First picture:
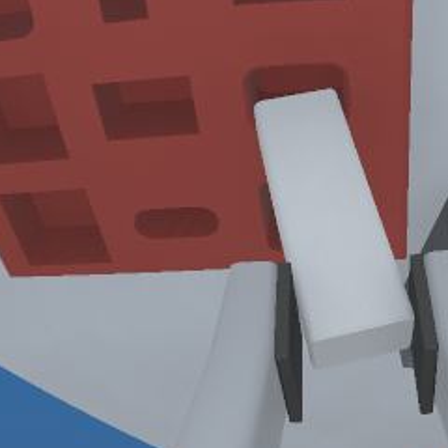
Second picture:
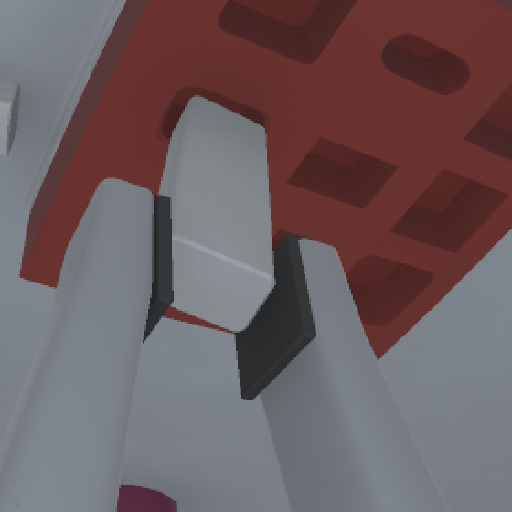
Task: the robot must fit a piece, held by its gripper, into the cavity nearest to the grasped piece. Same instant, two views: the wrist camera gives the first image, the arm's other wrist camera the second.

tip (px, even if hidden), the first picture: (296, 113)
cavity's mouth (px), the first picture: (297, 98)
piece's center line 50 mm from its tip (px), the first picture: (351, 307)
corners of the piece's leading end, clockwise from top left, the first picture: (255, 102), (333, 88), (334, 124), (260, 138)
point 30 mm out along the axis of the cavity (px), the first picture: (292, 183)
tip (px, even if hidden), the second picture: (218, 133)
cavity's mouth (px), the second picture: (213, 128)
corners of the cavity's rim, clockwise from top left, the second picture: (184, 85), (271, 118), (239, 166), (155, 137)
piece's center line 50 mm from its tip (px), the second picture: (208, 259)
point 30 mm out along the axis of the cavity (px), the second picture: (222, 223)
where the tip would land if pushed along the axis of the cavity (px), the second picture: (217, 123)
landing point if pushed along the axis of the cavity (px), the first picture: (296, 105)
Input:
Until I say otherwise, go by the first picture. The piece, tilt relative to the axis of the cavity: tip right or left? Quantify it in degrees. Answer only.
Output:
left, 13 degrees
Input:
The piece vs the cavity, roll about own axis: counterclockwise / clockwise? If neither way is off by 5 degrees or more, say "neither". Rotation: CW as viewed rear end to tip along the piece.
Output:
neither
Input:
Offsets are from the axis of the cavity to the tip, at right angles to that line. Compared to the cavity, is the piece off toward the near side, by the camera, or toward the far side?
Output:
Toward the far side, 1.7 mm.
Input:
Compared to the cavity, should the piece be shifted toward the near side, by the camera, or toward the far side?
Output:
Toward the near side, 1.7 mm.
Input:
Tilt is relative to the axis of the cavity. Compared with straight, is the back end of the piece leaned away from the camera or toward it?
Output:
Away from the camera
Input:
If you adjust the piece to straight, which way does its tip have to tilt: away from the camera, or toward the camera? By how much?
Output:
Away from the camera, 9 degrees
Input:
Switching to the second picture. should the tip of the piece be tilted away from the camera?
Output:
no
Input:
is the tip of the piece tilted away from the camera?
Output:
yes
